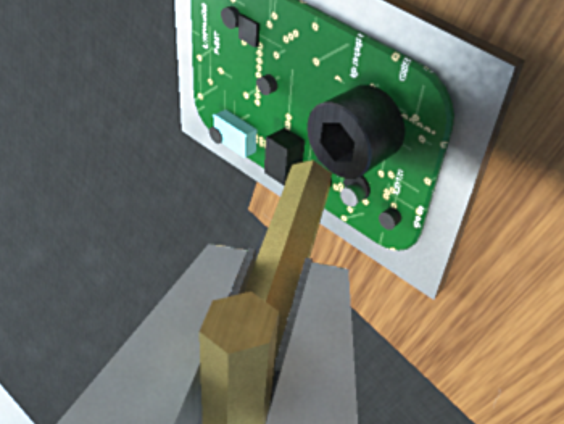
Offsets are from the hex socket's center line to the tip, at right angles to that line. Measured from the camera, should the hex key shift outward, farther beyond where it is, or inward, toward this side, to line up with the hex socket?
Inward
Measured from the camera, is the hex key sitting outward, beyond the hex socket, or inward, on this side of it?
Outward
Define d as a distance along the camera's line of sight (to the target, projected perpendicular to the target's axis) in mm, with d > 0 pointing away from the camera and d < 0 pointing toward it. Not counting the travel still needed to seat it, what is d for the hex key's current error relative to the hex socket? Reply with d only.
6.5
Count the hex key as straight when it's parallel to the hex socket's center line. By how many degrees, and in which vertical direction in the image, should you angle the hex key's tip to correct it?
24° down
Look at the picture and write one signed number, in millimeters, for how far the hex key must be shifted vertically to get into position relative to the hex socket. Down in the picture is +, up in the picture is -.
-3.1 mm
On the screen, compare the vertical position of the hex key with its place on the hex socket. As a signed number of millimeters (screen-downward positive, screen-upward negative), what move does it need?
-3.1 mm
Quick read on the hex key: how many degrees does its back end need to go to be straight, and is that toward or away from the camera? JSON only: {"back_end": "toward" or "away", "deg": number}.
{"back_end": "away", "deg": 20}
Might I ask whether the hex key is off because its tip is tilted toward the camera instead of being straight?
No
